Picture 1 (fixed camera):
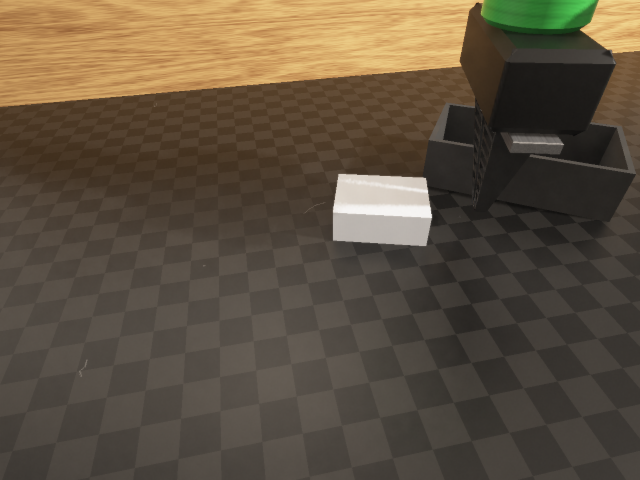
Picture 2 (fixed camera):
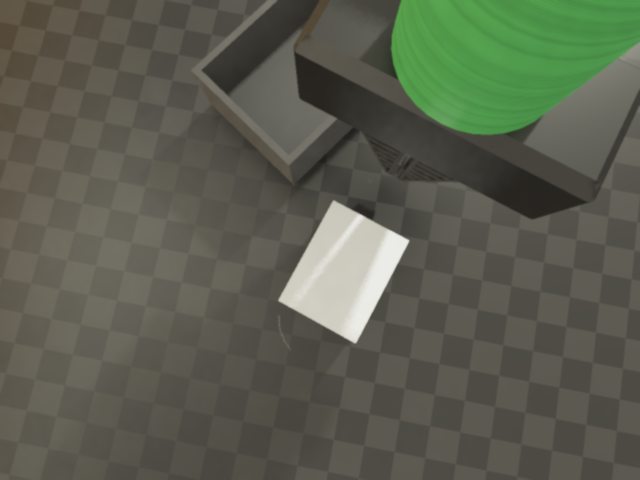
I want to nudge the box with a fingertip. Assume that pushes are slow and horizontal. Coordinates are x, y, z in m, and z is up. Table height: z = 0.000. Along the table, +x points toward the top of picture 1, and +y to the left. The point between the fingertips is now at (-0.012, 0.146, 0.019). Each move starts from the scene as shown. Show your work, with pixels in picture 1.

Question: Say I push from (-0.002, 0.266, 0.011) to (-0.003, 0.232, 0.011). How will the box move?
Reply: Center of mass: (380, 208)
Path: (310, 209) to (356, 210)
The line of the push goes through the center of mass.
That leaves almost no lever to turn it.
Answer: It slides along with almost no turn.

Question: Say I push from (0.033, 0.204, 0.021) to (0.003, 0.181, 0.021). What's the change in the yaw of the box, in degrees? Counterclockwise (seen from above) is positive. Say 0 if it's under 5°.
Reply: Center of mass: (380, 208)
Path: (389, 171) to (425, 192)
Looking along the push, its line passes 0.031 m left of the center of mass.
Pushing on the left turns it clockwise.
Answer: -27

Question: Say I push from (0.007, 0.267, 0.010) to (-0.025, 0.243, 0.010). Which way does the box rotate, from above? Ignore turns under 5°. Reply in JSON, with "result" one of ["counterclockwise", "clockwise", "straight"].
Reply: Center of mass: (380, 208)
Path: (308, 203) to (342, 229)
Looking along the push, its line passes 0.036 m right of the center of mass.
Pushing on the right turns it counterclockwise.
Answer: {"result": "counterclockwise"}

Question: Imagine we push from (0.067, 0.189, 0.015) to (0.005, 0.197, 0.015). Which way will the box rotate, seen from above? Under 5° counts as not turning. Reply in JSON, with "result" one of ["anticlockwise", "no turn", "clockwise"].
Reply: Center of mass: (380, 208)
Path: (400, 156) to (402, 198)
Looking along the push, its line passes 0.016 m left of the center of mass.
Pushing on the left turns it clockwise.
Answer: {"result": "clockwise"}

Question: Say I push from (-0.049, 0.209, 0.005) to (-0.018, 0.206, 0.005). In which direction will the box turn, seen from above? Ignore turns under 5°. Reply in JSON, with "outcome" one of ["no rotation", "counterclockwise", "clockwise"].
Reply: Center of mass: (380, 208)
Path: (394, 257) to (393, 228)
Looking along the push, its line passes 0.010 m right of the center of mass.
Pushing on the right turns it counterclockwise.
Answer: {"outcome": "counterclockwise"}

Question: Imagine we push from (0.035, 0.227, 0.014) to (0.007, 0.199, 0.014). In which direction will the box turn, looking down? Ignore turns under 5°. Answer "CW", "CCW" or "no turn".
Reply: Center of mass: (380, 208)
Path: (359, 177) to (399, 197)
Looking along the push, its line passes 0.019 m left of the center of mass.
Pushing on the left turns it clockwise.
Answer: CW
